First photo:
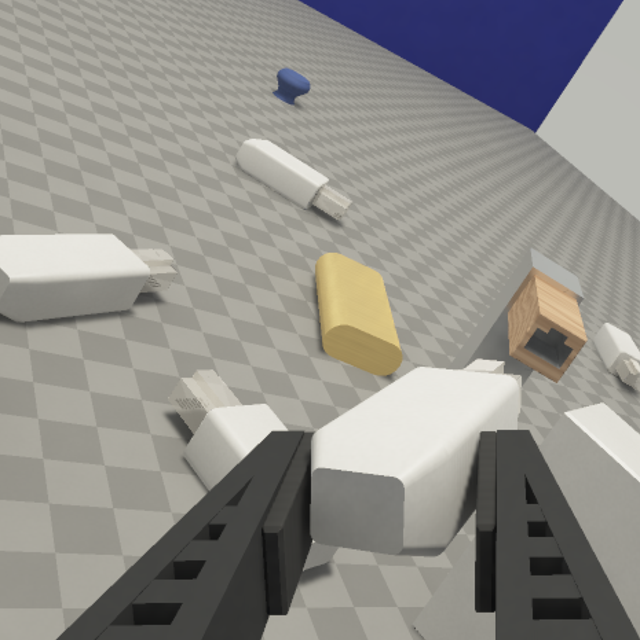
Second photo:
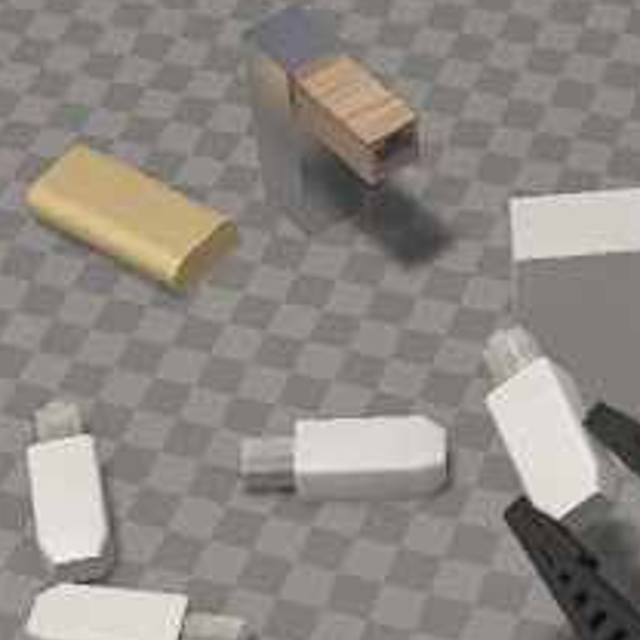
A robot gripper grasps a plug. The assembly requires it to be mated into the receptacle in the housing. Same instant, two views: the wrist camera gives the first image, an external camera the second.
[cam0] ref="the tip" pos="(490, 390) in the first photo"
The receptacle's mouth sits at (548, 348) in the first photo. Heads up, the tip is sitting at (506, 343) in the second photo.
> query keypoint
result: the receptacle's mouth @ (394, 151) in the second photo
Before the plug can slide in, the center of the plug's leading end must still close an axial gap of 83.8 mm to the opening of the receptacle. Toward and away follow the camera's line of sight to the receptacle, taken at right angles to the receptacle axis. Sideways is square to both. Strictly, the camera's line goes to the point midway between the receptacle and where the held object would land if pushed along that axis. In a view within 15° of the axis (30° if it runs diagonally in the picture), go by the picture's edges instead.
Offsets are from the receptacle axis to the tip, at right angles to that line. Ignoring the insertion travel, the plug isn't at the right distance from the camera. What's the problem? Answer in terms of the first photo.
It's too close to the camera.
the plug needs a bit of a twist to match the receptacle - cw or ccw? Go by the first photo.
cw
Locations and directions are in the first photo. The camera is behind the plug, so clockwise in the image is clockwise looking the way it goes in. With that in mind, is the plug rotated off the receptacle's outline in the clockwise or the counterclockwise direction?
It's rotated off in the counterclockwise direction.
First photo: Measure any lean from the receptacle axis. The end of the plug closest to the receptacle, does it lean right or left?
It leans right.
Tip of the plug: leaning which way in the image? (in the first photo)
Right
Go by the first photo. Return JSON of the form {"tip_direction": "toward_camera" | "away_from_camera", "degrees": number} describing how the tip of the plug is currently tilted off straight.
{"tip_direction": "away_from_camera", "degrees": 11.4}
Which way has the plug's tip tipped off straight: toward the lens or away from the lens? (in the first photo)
Away from the lens, by 11.4°.
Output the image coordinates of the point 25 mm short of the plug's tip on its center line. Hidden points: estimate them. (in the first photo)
(442, 433)
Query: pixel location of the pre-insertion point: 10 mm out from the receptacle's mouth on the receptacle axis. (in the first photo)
(550, 362)
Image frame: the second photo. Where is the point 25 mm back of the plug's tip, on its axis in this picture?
(542, 418)
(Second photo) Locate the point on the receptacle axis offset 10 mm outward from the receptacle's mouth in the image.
(417, 170)
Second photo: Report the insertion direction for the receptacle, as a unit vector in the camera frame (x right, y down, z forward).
[-0.59, -0.60, 0.54]
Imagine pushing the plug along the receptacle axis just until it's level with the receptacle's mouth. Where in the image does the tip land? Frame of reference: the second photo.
(305, 160)
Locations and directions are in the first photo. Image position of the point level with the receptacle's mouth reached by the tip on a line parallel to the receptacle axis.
(492, 257)
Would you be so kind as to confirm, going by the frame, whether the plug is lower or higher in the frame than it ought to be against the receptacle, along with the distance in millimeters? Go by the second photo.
Lower, 17.5 mm
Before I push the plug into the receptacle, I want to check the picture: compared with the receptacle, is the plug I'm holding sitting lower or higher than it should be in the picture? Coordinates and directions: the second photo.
lower
